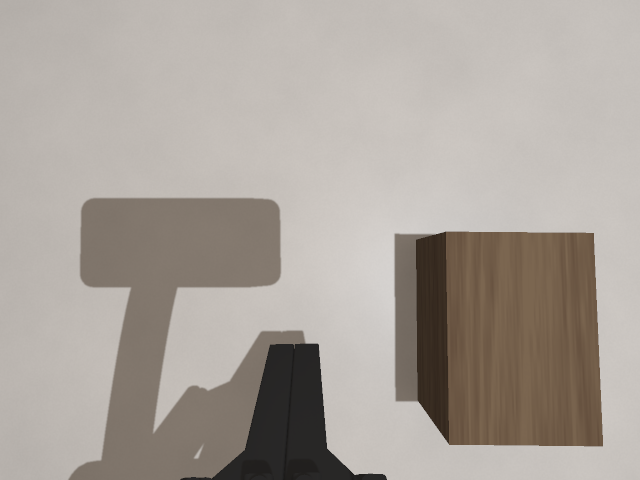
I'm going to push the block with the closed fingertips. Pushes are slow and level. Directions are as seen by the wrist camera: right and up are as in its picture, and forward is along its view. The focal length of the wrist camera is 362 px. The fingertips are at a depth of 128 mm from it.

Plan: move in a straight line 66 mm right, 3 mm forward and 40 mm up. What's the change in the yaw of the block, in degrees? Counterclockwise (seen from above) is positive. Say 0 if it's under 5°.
-29
